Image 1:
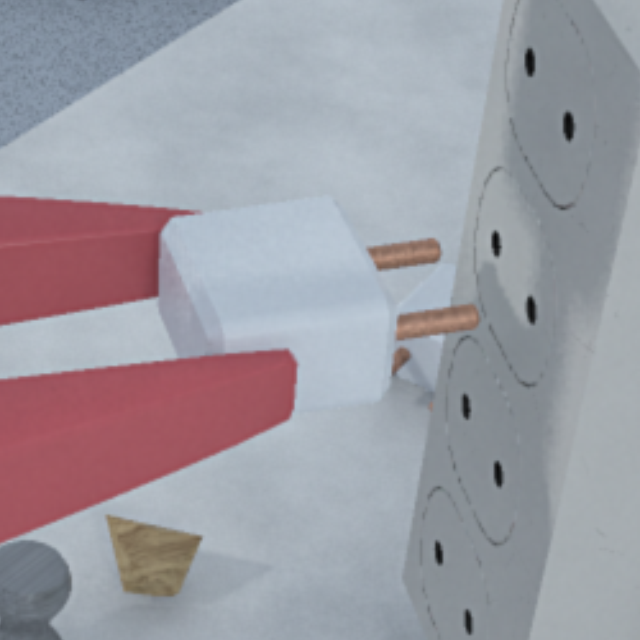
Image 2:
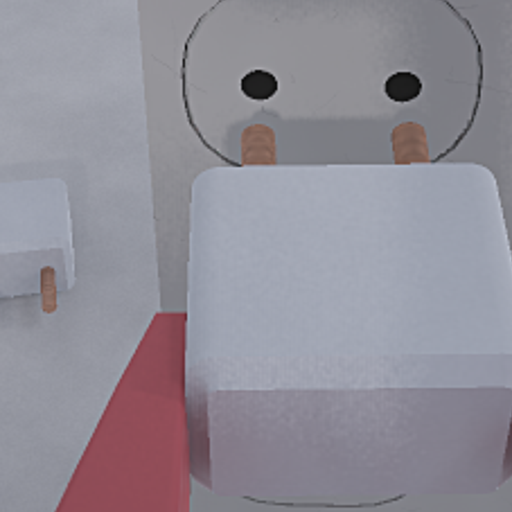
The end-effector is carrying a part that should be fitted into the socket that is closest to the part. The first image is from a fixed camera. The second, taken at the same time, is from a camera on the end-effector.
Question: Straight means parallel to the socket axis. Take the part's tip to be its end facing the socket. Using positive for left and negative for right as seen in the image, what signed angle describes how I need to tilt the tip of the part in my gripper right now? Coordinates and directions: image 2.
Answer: -2°
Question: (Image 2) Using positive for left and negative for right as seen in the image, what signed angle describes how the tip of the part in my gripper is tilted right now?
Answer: 2°
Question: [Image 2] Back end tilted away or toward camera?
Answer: away
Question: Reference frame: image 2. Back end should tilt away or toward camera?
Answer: toward
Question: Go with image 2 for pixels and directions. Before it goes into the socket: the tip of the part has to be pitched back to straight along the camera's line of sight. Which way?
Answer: Away from the lens
